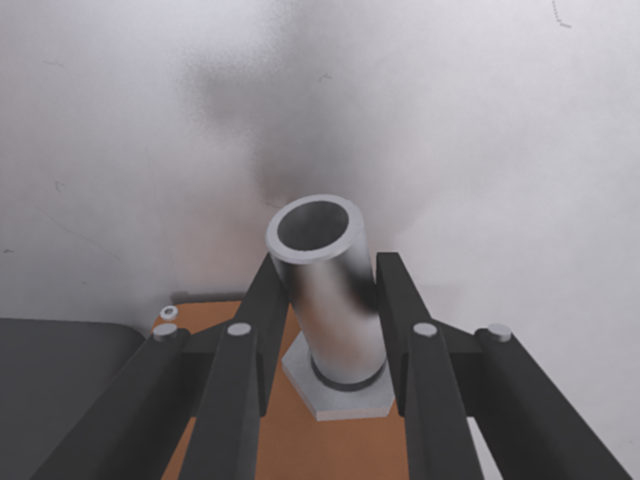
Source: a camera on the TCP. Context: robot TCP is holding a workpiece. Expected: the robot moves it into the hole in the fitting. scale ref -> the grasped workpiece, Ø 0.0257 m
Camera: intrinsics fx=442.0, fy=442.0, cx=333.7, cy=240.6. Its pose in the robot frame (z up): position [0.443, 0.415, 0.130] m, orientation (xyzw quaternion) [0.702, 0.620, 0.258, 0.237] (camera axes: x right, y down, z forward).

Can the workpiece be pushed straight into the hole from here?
Not yet. Swing the workpiece's tail end 11° right and 4° farther from the camera, pivoting on its tip. Move the workpiece 1.0 mm left. Then guide it straight in.
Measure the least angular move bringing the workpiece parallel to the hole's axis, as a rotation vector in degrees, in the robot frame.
[0, -3, -11]
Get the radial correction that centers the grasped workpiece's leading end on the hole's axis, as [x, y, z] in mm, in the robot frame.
[-0.1, -1.0, 0.1]
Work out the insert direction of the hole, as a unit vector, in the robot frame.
[0.99, -0.10, 0.00]
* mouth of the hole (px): (346, 356)
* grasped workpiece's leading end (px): (350, 349)
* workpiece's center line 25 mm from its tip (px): (337, 306)
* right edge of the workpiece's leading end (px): (386, 347)
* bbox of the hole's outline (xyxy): [310, 326, 383, 389]
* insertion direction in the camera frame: [-0.01, 0.76, 0.65]
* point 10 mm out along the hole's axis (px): (347, 338)
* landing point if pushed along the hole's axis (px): (349, 355)
